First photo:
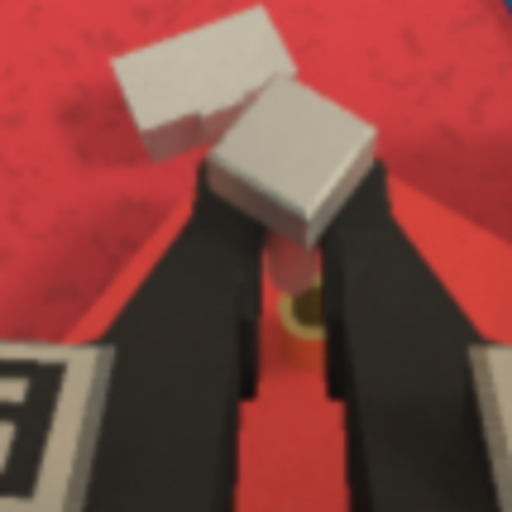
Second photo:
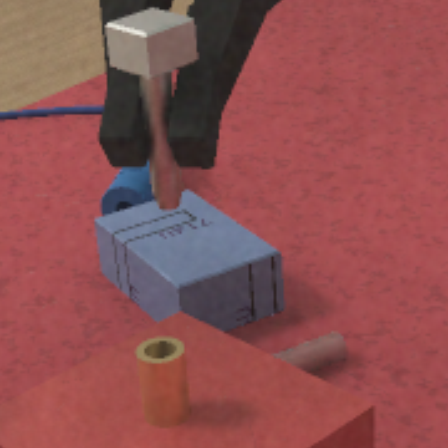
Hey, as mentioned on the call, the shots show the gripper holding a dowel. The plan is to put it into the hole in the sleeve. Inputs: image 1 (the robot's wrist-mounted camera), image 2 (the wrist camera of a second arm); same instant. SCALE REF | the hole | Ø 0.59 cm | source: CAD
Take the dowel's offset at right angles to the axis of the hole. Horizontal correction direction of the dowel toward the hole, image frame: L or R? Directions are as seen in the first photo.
R
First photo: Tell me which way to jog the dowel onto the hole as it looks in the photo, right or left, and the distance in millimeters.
Right, 2.7 millimeters
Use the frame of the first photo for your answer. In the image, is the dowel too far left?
Yes
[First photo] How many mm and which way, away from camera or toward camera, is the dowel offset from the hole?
6.2 mm toward the camera.
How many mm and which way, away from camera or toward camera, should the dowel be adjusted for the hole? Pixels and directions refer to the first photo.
6.2 mm away from the camera.
